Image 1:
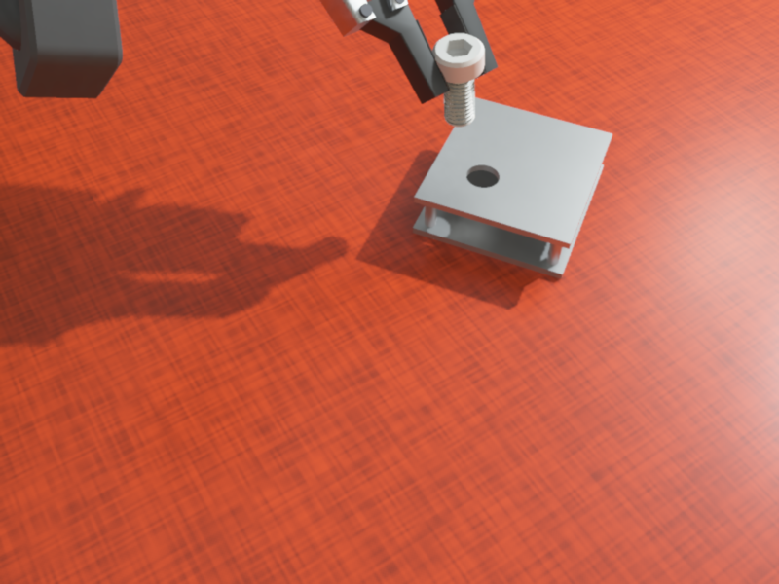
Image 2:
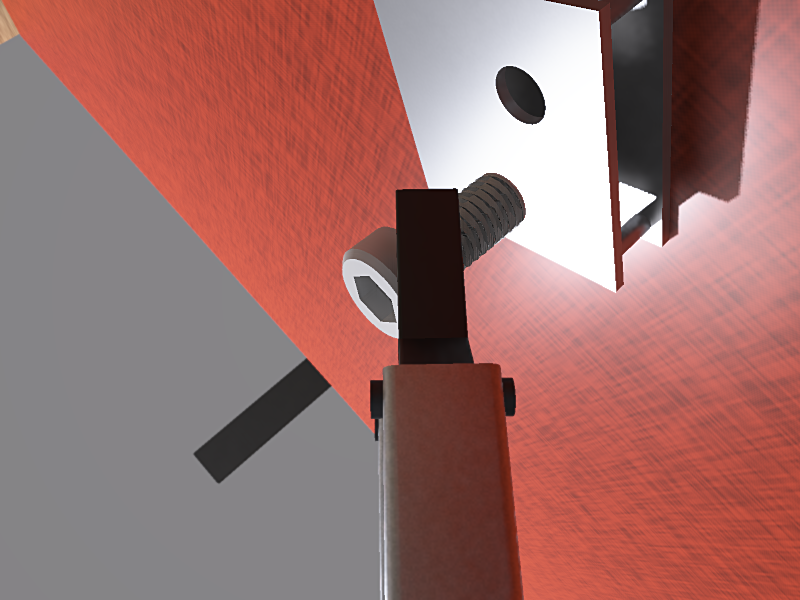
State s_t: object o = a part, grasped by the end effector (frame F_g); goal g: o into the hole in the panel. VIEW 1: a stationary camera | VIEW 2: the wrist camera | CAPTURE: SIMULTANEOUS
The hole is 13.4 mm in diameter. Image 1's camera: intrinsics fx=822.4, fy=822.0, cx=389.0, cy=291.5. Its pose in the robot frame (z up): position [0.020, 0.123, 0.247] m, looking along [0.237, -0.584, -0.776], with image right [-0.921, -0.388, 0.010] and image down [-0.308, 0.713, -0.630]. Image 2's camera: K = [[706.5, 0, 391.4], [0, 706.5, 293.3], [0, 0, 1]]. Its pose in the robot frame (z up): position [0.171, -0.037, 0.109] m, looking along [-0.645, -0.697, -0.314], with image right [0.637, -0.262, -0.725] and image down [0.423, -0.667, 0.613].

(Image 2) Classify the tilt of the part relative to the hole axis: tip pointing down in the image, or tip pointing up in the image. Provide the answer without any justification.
Down
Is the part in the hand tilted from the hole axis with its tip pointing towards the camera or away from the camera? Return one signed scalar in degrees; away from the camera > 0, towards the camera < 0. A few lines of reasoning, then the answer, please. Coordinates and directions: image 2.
If it were straight, the part would be seen about 60° from end-on
It's seen about 53° from end-on
Its back end leans 60 - 53 = 7° towards the camera, so its tip points away from the camera
Final answer: 7
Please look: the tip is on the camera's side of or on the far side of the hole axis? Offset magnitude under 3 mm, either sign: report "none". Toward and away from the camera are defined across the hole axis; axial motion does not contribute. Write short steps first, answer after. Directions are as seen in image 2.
Image 2: tip at (502, 198), hole at (520, 95)
Image 1: tip at (459, 117), hole at (482, 176)
Let g be the gap along the axis, d the offset away from image 2's camera, and s the offset downward in image 2
s ≈ 13.4 mm
In image 2 it looks 13.4 mm out along the axis: 0.81 g + 0.58 d - 0.03 s = 13.4
In image 1 it looks -12.0 mm across the axis (right is positive): 0.86 d - 0.5 s = -12.0
Solving: g = 21.5 mm, d = -6.2 mm
Final answer: Camera's side
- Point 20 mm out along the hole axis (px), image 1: (488, 137)
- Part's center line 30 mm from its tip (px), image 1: (458, 55)
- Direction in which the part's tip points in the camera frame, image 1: [0.08, 0.57, 0.82]
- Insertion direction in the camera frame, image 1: [-0.01, 0.63, 0.78]
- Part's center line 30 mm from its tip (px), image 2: (388, 288)
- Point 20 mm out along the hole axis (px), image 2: (451, 149)
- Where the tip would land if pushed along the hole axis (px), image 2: (576, 136)
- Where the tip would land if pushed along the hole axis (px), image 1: (455, 158)
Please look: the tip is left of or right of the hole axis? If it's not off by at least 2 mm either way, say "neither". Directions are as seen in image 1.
Left
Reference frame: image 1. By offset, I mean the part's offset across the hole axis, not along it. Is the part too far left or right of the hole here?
left
